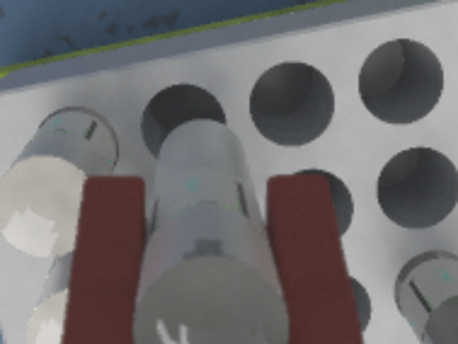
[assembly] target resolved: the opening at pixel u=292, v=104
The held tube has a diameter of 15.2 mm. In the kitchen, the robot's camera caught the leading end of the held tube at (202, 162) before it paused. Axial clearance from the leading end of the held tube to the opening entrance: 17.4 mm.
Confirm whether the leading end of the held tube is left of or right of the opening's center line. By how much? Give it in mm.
Left, 17 mm
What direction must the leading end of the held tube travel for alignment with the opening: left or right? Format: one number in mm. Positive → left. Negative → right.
-17
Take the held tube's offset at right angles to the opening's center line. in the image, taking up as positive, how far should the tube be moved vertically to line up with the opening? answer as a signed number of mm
+8 mm
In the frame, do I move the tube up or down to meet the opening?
up
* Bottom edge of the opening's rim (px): (291, 146)
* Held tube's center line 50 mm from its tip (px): (206, 233)
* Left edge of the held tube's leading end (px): (162, 162)
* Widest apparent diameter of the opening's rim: 86 px
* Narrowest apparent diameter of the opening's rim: 84 px
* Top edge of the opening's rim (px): (292, 61)
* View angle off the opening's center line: 9.5 deg
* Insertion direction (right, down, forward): [-0.02, -0.24, 0.97]
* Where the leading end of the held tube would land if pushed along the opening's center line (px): (201, 144)
